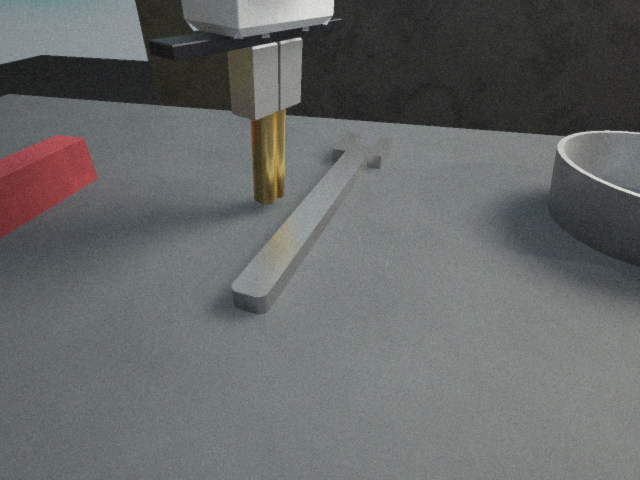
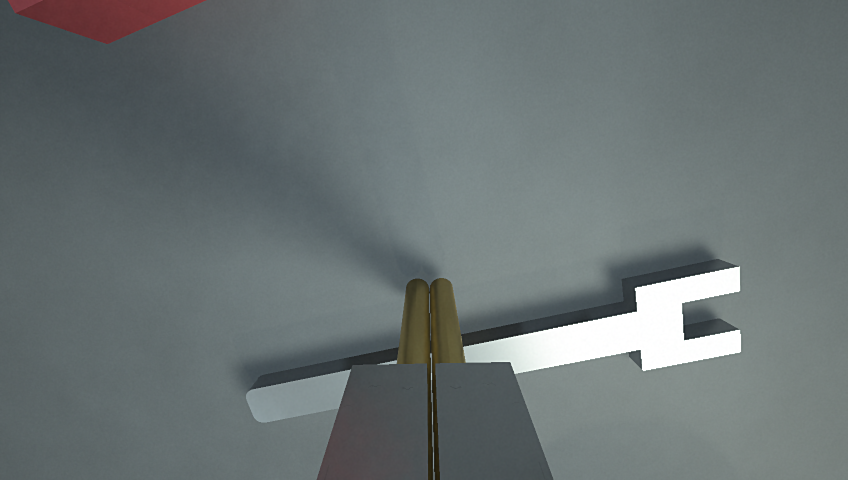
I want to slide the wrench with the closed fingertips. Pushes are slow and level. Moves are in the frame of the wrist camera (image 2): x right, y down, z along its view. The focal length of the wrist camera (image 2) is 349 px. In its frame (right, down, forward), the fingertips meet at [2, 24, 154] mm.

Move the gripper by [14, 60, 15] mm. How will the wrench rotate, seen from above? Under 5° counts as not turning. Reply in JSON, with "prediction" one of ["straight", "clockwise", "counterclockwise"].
{"prediction": "counterclockwise"}

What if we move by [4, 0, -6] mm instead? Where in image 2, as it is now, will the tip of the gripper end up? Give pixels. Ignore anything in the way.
[439, 295]

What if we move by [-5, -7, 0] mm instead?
[417, 276]
